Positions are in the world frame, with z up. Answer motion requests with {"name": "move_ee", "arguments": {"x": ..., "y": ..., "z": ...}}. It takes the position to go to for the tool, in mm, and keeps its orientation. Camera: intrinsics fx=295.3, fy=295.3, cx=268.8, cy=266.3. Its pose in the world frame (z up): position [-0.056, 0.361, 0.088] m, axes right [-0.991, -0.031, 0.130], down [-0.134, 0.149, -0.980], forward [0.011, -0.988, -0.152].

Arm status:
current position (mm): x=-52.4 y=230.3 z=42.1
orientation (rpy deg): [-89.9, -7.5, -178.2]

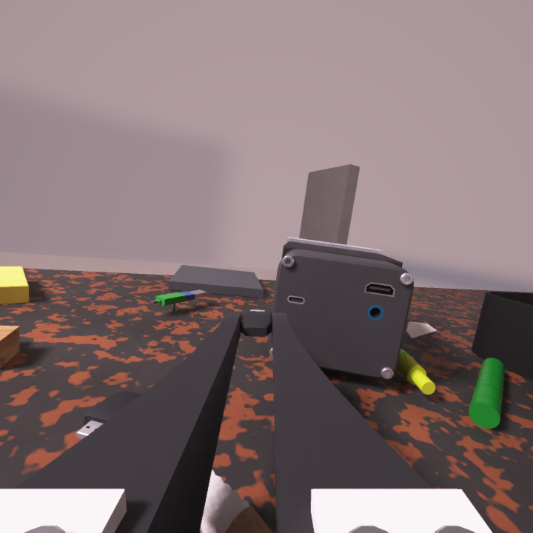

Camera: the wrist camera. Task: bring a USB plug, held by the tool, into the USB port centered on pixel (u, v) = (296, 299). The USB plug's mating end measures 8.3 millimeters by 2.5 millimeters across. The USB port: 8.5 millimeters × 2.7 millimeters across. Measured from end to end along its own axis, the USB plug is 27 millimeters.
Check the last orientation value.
[-89.9, -7.5, -178.2]
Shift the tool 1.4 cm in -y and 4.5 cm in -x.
{"name": "move_ee", "arguments": {"x": -97.4, "y": 216.3, "z": 42.1}}
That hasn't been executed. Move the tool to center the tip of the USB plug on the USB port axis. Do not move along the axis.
{"name": "move_ee", "arguments": {"x": -70.3, "y": 232.1, "z": 46.4}}
